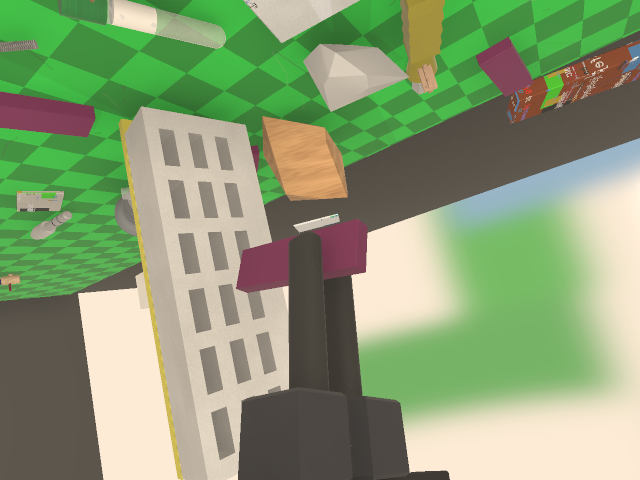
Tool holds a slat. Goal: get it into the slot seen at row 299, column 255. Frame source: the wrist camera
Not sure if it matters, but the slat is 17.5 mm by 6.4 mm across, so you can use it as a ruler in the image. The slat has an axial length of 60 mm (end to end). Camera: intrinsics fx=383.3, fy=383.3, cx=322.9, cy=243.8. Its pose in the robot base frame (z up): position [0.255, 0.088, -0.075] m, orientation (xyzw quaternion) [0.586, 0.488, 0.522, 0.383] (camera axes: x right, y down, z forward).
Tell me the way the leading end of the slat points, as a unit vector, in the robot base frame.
[0.63, -0.77, -0.10]
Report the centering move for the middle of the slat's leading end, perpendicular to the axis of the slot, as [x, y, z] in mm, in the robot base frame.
[6.7, 7.8, 11.7]
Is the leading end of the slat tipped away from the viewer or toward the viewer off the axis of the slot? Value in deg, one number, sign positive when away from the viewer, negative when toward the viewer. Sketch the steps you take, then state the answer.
If it were straight, the slat would be seen about 33° from end-on
It's seen about 42° from end-on
Its tail end leans 42 - 33 = 9° away from the viewer, so its leading end points toward the viewer
So: -9
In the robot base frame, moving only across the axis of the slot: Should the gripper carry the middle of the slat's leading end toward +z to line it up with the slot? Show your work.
Move toward the bottom of the picture ≈ 13.4 mm, along [0.12, 0.14, 0.98]
Move away from the viewer ≈ 7.9 mm, along [0.64, 0.74, -0.19]
z: 13.4 × 0.98 + 7.9 × -0.19 = 11.6 mm
So: yes
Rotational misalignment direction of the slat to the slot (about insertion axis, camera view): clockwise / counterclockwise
clockwise
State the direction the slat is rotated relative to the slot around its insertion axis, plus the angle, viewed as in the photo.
clockwise, 23°
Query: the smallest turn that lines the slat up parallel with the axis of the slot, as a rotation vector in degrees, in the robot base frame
[-4, -4, 10]
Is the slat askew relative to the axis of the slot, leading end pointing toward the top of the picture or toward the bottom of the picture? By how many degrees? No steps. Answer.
up, 8 degrees
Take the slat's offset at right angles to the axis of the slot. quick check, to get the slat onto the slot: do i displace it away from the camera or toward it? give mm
away from the camera, 7.9 mm
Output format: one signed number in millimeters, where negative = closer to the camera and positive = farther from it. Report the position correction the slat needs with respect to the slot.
7.9
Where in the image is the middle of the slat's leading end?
[244, 271]
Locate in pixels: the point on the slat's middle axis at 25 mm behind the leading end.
[286, 262]
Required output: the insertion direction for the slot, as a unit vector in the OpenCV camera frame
[-0.65, 0.28, 0.71]
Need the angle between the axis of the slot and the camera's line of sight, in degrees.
33 degrees
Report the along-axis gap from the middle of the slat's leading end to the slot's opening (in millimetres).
12.6 mm
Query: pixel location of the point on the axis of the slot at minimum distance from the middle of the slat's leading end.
[269, 294]
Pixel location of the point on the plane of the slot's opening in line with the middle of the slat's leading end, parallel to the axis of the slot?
[230, 277]
